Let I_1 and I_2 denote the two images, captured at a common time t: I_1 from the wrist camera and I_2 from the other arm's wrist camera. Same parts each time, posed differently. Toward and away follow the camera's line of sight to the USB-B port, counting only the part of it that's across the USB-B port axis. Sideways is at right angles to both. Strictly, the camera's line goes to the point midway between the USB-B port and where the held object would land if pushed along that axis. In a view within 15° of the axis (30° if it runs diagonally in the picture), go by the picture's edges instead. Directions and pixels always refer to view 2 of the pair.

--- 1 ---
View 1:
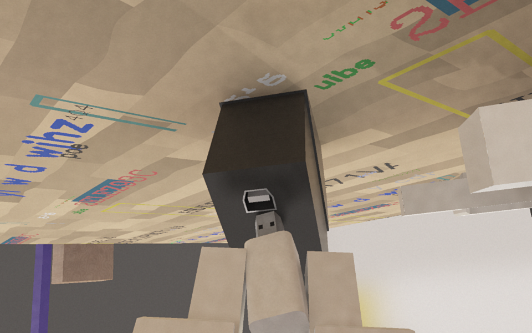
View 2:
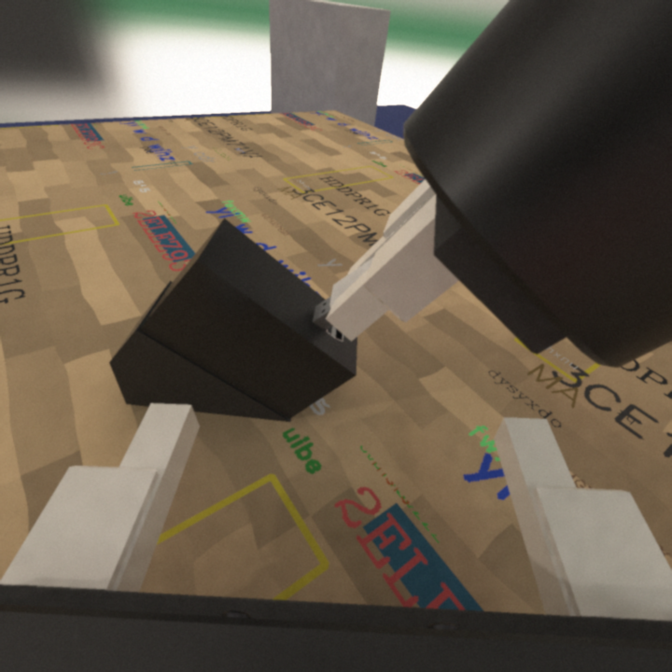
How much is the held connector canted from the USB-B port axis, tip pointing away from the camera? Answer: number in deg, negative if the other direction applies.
7
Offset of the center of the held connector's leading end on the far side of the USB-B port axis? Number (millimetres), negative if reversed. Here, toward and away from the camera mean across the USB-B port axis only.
-4.9

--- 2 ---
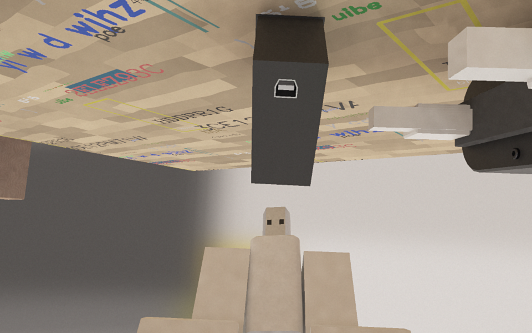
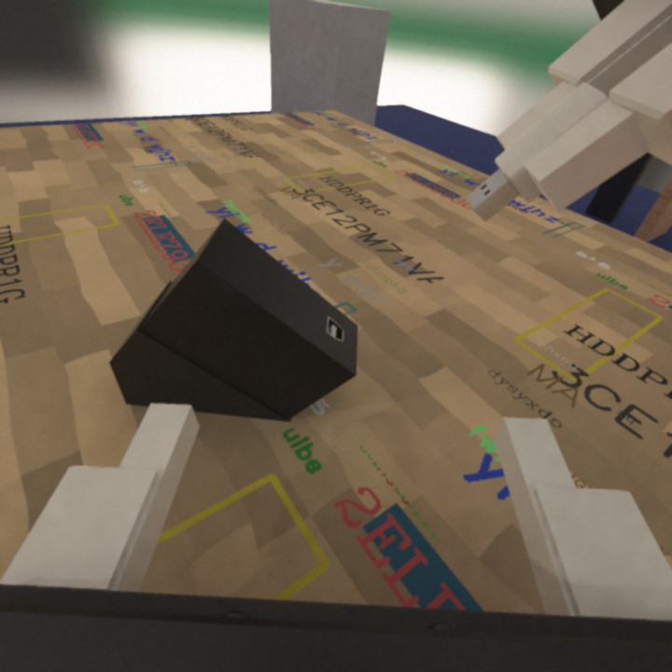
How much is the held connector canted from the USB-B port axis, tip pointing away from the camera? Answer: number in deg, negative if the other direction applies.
1
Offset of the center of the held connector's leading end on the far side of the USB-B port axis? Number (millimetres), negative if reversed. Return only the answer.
1.3
